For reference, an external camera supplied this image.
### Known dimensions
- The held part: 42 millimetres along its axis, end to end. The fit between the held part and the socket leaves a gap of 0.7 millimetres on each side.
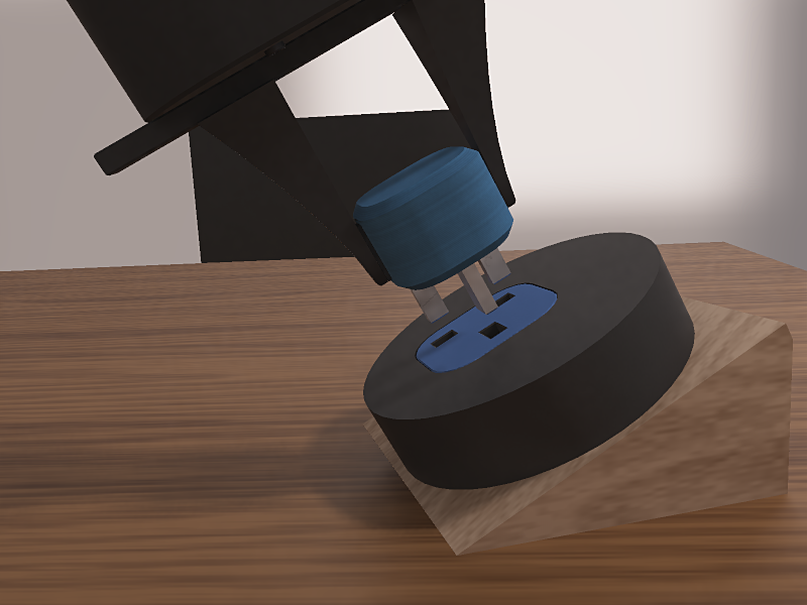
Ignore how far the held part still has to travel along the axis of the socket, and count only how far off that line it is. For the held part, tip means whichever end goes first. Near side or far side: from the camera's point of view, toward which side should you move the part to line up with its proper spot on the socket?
Far side
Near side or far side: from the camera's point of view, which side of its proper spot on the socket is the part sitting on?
Near side
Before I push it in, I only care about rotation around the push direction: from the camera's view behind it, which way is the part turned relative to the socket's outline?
Clockwise
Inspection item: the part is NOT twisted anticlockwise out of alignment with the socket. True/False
True
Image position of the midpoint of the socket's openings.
(483, 325)
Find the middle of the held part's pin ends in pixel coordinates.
(479, 304)
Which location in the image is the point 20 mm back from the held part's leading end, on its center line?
(447, 245)
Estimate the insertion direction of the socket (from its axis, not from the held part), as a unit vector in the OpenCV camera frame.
[0.49, 0.83, 0.27]
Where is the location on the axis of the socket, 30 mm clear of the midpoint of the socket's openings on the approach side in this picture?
(437, 241)
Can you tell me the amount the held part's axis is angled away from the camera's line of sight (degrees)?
71
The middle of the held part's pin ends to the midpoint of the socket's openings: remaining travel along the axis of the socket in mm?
10.3 mm
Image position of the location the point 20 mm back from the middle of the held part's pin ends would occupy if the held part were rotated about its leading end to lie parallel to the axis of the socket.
(447, 245)
